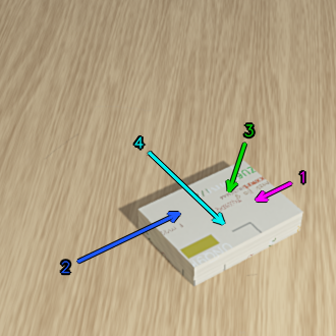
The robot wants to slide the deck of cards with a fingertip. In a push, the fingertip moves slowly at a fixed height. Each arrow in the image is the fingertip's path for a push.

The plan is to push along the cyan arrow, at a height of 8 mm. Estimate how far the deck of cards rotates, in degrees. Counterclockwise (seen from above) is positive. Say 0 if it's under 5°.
0
